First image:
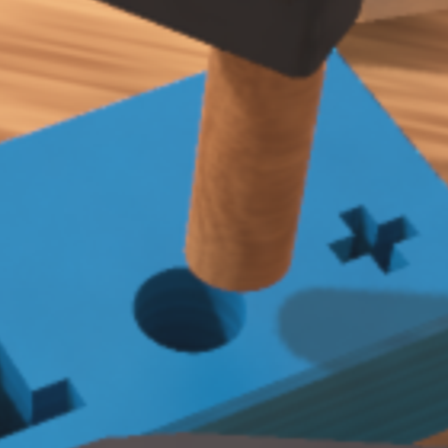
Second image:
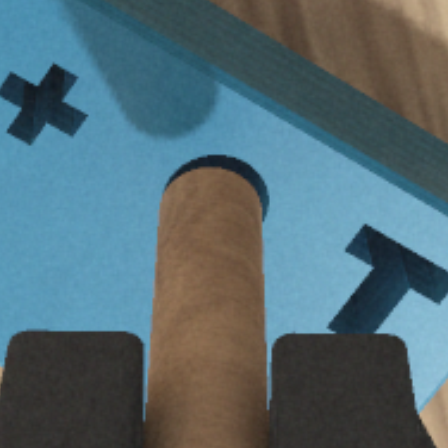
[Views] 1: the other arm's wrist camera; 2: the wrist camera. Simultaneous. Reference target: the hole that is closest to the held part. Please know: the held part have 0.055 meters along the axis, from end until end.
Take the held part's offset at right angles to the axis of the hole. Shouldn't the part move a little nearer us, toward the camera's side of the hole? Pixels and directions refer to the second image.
No
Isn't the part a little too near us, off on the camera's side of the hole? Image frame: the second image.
Yes
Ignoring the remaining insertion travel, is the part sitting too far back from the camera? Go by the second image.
No.
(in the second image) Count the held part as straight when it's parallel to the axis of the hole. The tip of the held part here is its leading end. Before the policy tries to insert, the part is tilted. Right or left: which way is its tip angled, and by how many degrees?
Right, 3.0 degrees
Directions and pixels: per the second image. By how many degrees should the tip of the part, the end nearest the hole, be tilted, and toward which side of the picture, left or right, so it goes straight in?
3.0° to the left
